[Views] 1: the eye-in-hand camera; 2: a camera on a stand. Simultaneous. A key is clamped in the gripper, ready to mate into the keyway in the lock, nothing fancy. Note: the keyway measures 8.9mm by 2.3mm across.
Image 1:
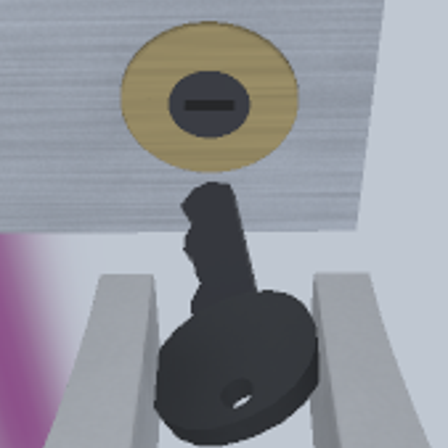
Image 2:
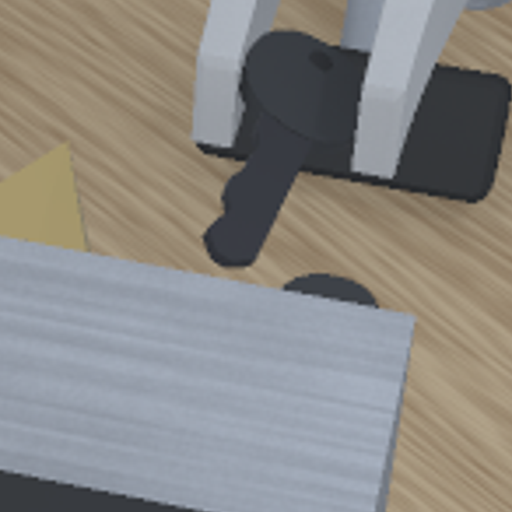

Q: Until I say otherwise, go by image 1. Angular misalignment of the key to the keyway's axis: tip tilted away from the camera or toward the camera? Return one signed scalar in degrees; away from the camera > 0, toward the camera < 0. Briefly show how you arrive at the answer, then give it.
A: Tip at (204, 190)
30 mm back along its center line: (226, 312)
If it were straight, that would be at (198, 343)
The difference has a component of 27.7 px toward the camera
At about 5.16 px/mm, that's 27.7 / 5.16 = 5.4 mm
Its tail end leans asin(5.4 / 30) = 10° that way, so its tip points away from the camera
Final answer: 10
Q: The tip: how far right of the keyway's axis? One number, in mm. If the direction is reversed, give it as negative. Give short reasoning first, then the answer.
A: Tip at (204, 190), keyway at (209, 105)
Gap along the axis ≈ 29.0 mm
Pushed straight in, it lands at (207, 81)
Its miss has a component of 2.3 px left
Scale that way ≈ 5.69 px/mm
Offset = 2.3 / 5.69 = 0.4 mm
Final answer: -0.4
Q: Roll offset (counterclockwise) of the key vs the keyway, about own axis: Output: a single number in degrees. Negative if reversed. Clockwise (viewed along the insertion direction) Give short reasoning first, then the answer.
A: Across its tip, its midline runs from (196, 193) to (211, 186)
Matched to the keyway, that would run from (195, 190) to (212, 189)
So it's rolled about 23° counterclockwise
Final answer: 23
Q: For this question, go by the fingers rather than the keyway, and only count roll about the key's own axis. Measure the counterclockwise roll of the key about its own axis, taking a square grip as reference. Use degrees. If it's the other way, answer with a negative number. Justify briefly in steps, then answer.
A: Across its tip, its midline runs from (196, 193) to (211, 186)
Square in the fingers, that would run from (195, 190) to (212, 189)
So it's rolled about 23° counterclockwise
Final answer: 23
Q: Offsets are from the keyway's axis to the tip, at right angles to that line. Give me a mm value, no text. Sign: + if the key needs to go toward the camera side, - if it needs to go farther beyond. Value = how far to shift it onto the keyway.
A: -5.0
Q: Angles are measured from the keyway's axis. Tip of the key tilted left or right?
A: Left
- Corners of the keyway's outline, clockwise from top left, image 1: (183, 100), (234, 99), (234, 110), (184, 110)
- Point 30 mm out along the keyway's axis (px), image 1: (205, 218)
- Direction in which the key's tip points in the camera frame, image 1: [-0.10, -0.57, 0.82]
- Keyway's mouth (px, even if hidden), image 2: (177, 409)
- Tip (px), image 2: (220, 260)
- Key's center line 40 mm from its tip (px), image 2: (305, 89)
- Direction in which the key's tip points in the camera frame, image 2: [-0.34, 0.64, -0.69]
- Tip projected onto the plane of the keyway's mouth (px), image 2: (175, 430)
